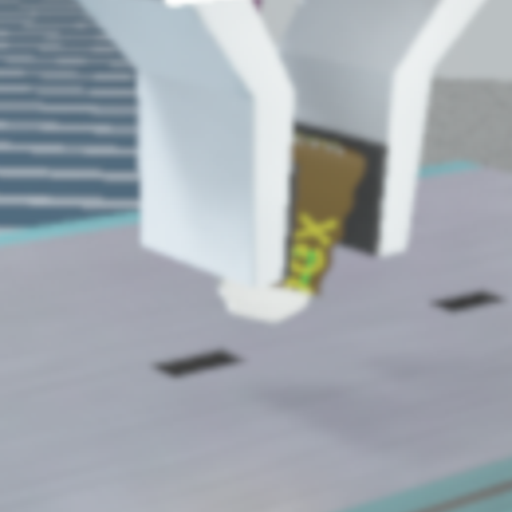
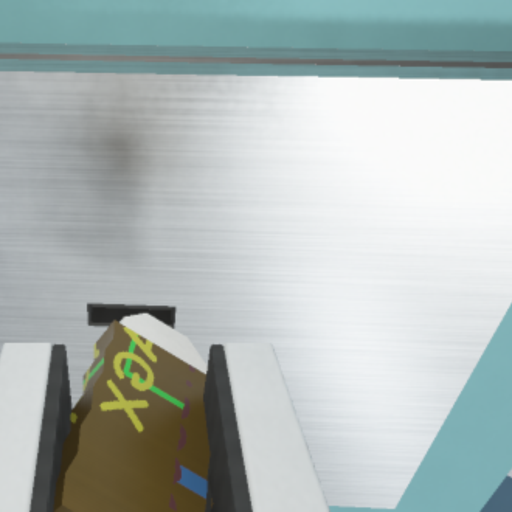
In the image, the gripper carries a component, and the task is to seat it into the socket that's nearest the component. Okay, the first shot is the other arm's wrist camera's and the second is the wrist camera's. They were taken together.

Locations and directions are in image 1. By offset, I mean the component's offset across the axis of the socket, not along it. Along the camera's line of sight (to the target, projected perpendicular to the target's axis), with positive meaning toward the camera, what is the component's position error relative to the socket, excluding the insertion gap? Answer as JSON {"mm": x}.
{"mm": 14.6}
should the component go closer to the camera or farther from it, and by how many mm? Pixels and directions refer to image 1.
farther from the camera, 14.6 mm
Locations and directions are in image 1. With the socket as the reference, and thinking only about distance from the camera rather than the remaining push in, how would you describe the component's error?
Closer to the camera than the target
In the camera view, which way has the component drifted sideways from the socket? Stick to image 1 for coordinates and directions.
To the right
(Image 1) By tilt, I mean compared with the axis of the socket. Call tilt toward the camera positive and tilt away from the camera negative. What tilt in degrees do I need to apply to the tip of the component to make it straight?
-4°
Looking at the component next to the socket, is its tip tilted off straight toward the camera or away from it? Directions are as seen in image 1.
Its tip is tilted off toward the camera.
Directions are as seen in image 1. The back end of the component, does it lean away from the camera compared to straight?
Yes
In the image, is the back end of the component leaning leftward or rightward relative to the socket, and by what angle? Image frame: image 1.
Rightward, 11°
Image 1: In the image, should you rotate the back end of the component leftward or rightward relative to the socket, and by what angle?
Leftward, 11°
